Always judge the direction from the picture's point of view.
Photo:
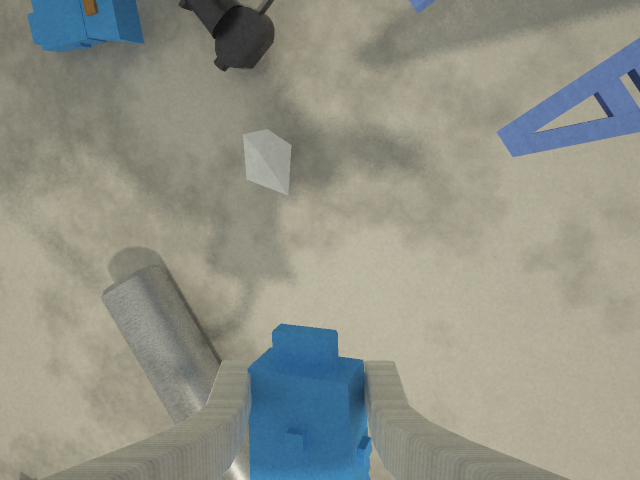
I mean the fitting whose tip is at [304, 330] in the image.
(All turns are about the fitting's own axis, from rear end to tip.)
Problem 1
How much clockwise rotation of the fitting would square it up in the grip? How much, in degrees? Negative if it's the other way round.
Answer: -22
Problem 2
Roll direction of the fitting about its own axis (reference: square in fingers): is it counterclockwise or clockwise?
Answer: clockwise
